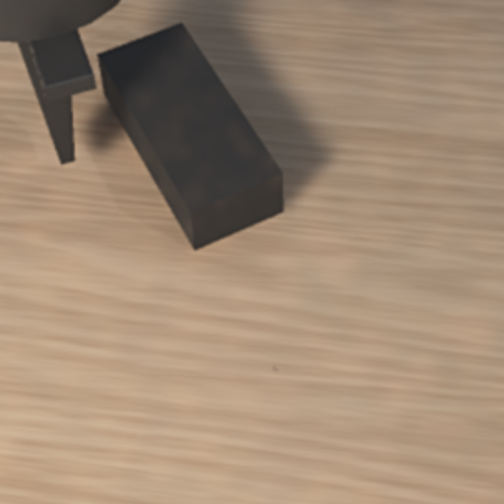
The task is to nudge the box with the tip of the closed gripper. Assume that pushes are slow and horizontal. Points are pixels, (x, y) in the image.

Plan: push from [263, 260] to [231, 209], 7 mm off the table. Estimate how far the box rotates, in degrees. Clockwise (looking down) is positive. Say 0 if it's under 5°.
0
